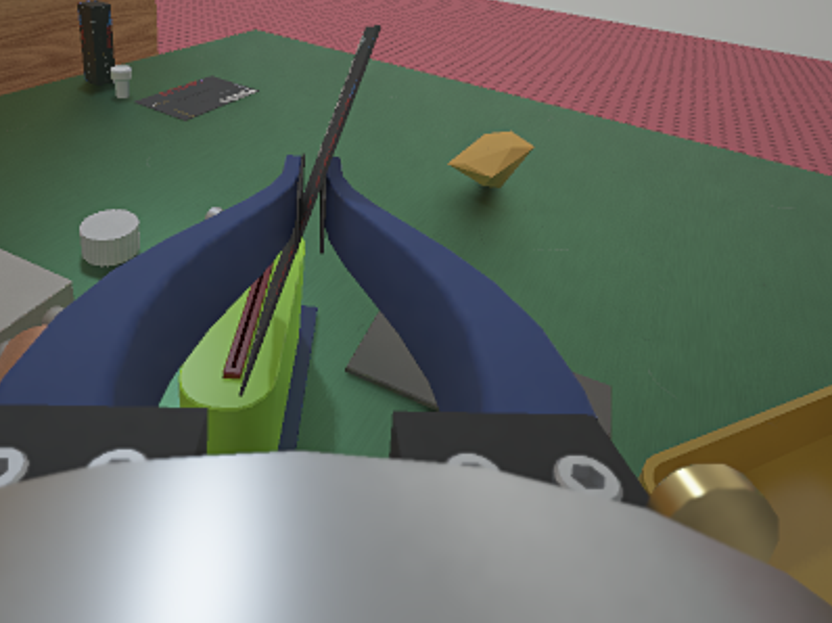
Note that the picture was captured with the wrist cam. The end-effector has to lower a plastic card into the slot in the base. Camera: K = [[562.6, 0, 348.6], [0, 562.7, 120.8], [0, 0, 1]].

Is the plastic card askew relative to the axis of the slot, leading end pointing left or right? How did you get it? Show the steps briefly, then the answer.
Leading end at (257, 332)
50 mm back along its center line: (321, 160)
If it were straight, that would be at (263, 166)
The difference has a component of 60.6 px right
At about 4.12 px/mm, that's 60.6 / 4.12 = 14.7 mm
Its rear end leans asin(14.7 / 50) = 17° that way, so its leading end points left
So: Left
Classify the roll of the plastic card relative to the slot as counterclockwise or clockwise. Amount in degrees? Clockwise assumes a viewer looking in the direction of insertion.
Counterclockwise, 1°
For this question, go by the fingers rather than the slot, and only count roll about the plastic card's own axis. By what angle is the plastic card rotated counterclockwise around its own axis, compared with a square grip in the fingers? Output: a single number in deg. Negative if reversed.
-2
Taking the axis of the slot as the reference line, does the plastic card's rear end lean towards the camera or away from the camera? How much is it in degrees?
Away, 12°
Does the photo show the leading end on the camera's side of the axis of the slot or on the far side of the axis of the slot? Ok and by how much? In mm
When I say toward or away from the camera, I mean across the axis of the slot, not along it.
Camera's side, 25.5 mm
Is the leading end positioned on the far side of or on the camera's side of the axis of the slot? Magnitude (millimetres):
Camera's side, 25.5 mm
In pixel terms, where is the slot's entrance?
(254, 299)
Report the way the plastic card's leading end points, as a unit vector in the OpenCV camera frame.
[-0.35, 0.93, 0.14]
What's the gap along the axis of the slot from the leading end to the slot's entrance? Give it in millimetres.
11.2 mm
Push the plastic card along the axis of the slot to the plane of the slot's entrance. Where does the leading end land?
(256, 363)
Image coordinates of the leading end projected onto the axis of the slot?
(255, 270)
